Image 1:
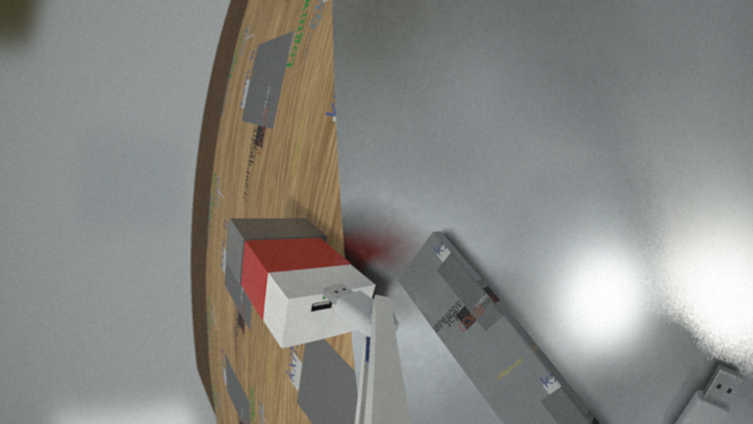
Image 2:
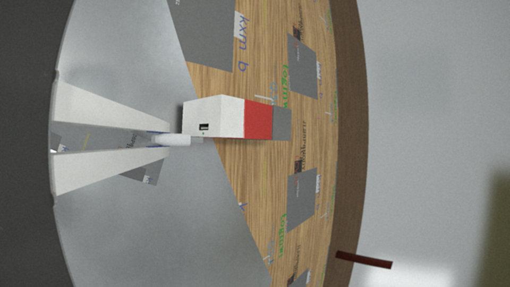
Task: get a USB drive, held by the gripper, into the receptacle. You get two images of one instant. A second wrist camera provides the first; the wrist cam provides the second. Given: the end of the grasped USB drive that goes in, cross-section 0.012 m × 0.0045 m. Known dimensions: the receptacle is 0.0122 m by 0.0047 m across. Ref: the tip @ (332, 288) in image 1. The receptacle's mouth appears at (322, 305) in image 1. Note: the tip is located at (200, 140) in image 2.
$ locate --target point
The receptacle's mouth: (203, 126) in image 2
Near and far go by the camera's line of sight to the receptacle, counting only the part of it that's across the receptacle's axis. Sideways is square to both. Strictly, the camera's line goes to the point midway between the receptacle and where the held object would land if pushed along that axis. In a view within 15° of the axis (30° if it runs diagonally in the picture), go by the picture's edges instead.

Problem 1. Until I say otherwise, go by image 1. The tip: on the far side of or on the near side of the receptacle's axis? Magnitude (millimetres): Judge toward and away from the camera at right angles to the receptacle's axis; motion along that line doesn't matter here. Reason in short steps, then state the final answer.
Image 1: tip at (332, 288), receptacle at (322, 305)
Image 2: tip at (200, 140), receptacle at (203, 126)
Let g be the gap along the axis, d the offset away from image 1's camera, and s the offset to the right in image 1
s ≈ 9.7 mm
In image 1 it looks -3.0 mm out along the axis: 0.75 g + 0.66 d - 0.03 s = -3.0
In image 2 it looks 10.8 mm across the axis (down is positive): -0.66 d + 0.75 s = 10.8
Solving: g = 1.1 mm, d = -5.3 mm
Answer: near side, 5.3 mm
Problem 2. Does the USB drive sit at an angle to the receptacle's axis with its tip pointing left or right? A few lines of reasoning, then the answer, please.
Tip at (332, 288)
20 mm back along its center line: (359, 309)
If it were straight, that would be at (355, 311)
The difference has a component of 4.7 px right
At about 2.14 px/mm, that's 4.7 / 2.14 = 2.2 mm
Its rear end leans asin(2.2 / 20) = 6° that way, so its tip points left
Answer: left
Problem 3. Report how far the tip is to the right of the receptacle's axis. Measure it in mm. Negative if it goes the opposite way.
9.7
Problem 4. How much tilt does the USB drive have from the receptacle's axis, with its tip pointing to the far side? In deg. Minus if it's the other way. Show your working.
Tip at (332, 288)
20 mm back along its center line: (359, 309)
If it were straight, that would be at (355, 311)
The difference has a component of 2.5 px to the far side
At about 1.29 px/mm, that's 2.5 / 1.29 = 1.9 mm
Its rear end leans asin(1.9 / 20) = 5° that way, so its tip points to the near side
Answer: -5
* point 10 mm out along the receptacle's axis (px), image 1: (332, 317)
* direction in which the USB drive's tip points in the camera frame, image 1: [-0.72, -0.34, 0.60]
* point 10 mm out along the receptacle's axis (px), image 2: (193, 126)
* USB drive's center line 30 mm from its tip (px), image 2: (164, 139)
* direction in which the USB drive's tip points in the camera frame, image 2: [0.75, 0.01, 0.66]
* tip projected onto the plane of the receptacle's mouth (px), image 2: (201, 140)
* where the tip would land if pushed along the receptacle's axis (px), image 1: (330, 287)
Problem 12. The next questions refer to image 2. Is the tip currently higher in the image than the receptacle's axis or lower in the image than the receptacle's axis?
lower
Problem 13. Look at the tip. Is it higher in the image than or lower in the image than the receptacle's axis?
lower
